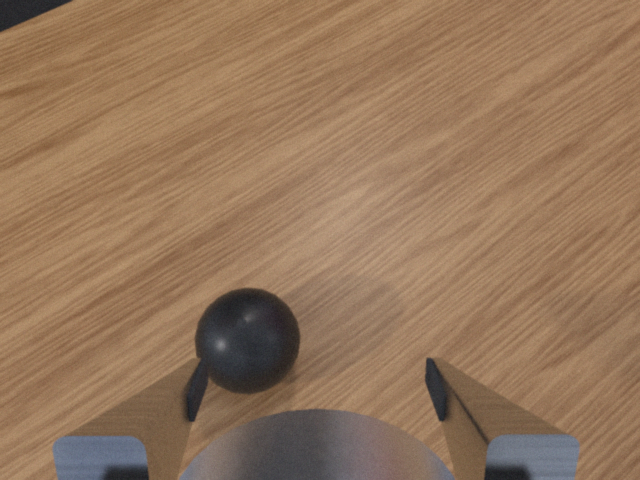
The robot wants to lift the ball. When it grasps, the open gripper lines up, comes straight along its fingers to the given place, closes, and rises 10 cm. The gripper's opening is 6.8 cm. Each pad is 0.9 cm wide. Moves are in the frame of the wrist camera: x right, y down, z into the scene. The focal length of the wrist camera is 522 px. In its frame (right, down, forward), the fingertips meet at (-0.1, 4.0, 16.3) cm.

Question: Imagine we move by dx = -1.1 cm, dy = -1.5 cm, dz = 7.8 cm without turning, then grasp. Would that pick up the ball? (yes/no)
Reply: no

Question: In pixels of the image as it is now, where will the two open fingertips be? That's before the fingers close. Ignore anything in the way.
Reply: (220, 296) and (367, 295)
